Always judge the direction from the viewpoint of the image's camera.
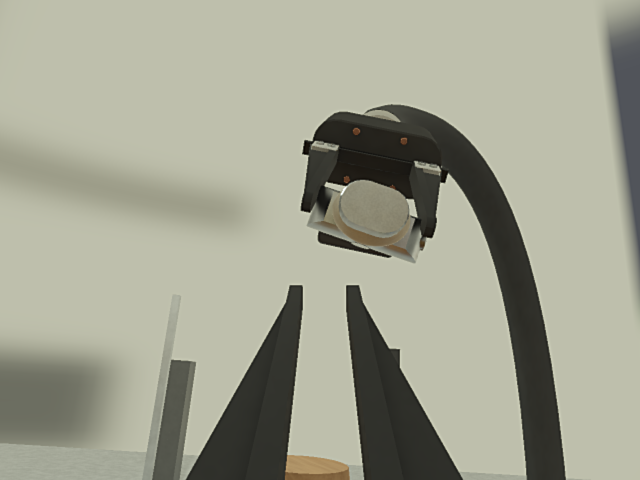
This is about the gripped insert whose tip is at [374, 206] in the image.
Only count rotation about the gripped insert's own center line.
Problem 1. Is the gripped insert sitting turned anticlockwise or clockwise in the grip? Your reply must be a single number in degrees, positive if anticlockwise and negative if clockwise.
-7.2
